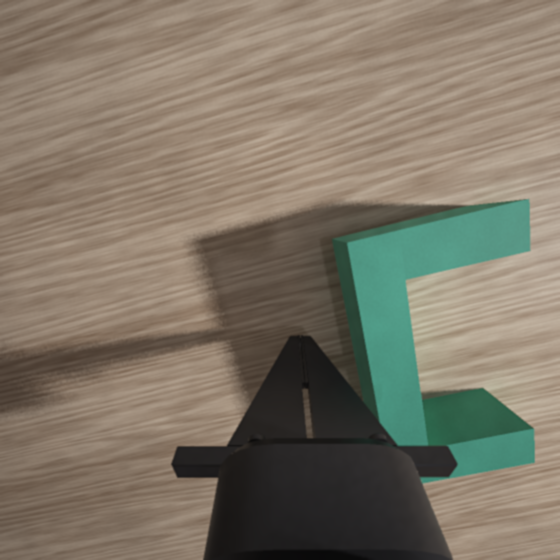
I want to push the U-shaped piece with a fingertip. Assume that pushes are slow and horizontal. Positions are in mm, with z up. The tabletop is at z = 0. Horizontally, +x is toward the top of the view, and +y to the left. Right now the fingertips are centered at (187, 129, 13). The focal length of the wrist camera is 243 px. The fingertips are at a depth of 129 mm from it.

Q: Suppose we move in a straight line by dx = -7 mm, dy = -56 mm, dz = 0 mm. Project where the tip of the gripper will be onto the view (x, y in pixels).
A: (404, 349)

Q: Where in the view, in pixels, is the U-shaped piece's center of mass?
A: (412, 352)

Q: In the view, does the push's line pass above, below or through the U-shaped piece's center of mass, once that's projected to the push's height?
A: Through it

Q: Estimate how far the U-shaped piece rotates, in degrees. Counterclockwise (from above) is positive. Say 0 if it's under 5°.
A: 0
